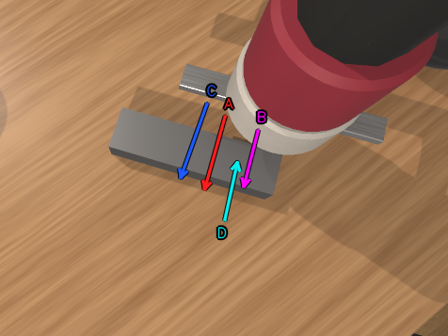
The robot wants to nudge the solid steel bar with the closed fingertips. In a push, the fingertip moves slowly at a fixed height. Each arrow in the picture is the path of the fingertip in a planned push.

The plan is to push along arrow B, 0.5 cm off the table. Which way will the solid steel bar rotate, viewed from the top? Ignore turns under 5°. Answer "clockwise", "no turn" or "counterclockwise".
clockwise
